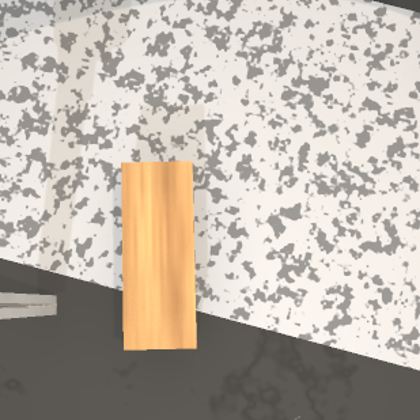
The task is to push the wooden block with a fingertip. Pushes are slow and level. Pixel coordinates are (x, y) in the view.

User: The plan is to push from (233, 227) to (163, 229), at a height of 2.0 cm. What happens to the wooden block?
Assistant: It slides, and turns counterclockwise by about 20° (seen from above).
